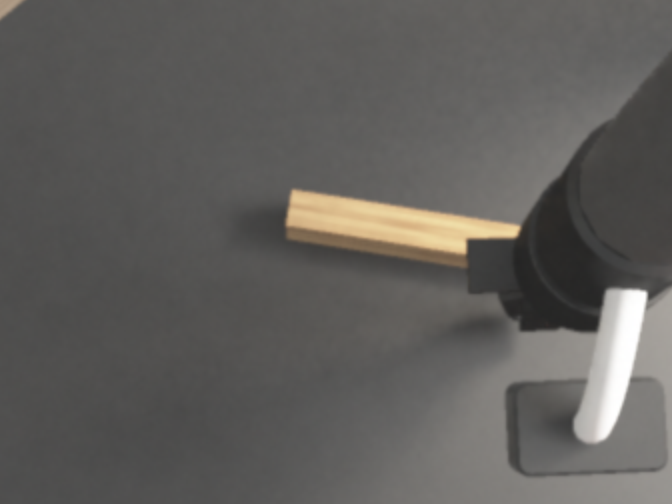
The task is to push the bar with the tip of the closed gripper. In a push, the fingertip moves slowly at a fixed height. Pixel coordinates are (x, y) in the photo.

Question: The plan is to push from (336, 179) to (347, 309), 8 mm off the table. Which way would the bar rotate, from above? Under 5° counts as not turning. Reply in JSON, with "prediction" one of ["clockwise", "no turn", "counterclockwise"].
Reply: {"prediction": "counterclockwise"}
